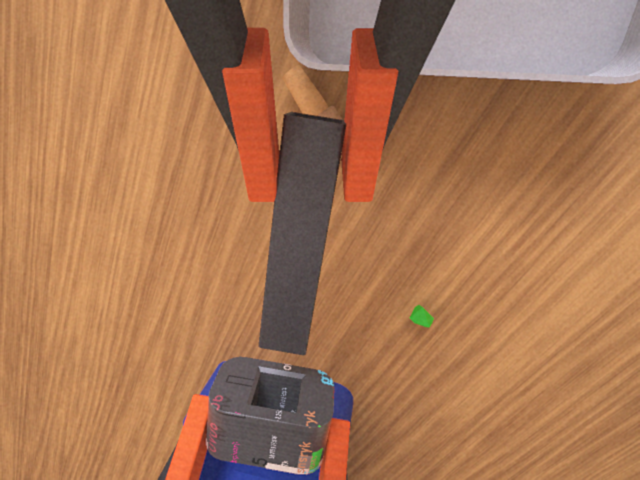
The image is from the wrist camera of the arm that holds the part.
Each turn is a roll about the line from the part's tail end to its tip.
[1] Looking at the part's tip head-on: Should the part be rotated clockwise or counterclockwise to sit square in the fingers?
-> clockwise

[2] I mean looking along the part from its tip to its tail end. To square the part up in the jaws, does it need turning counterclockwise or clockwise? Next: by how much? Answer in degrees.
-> 5° clockwise
